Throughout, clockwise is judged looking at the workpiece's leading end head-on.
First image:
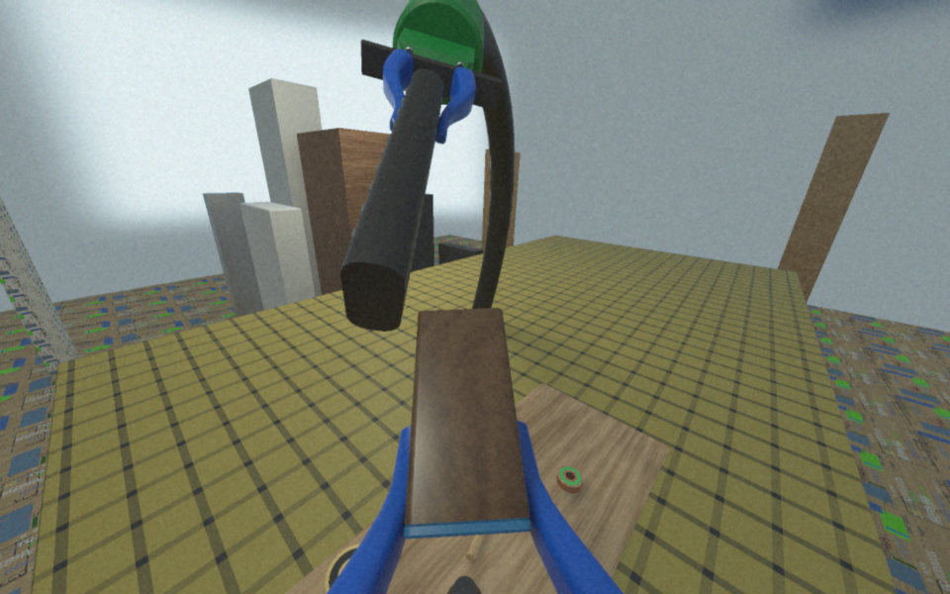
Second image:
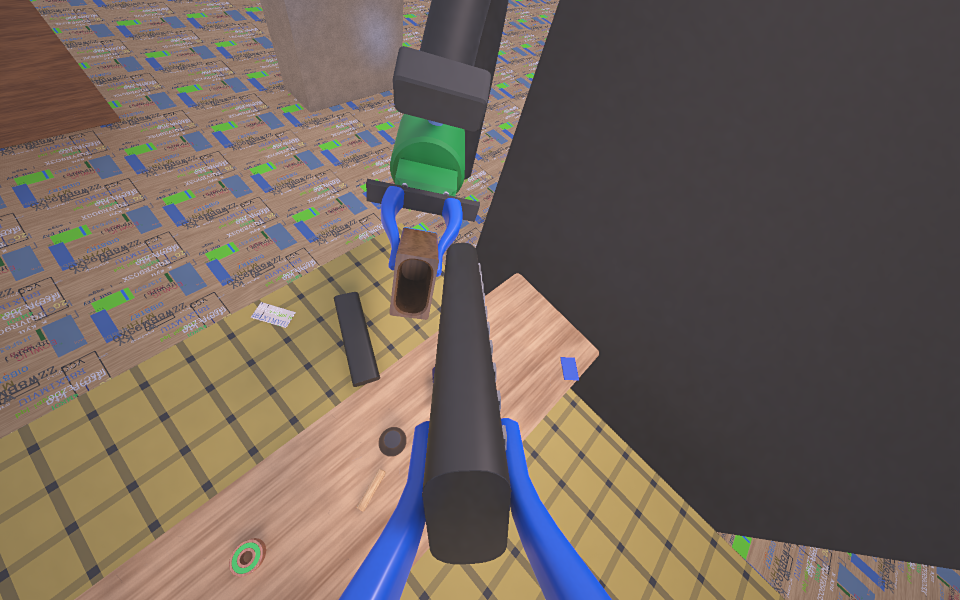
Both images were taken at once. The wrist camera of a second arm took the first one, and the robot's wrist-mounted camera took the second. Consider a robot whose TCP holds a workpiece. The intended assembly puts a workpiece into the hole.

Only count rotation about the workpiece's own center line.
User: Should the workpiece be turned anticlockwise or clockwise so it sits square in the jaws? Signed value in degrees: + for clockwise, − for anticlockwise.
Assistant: 0
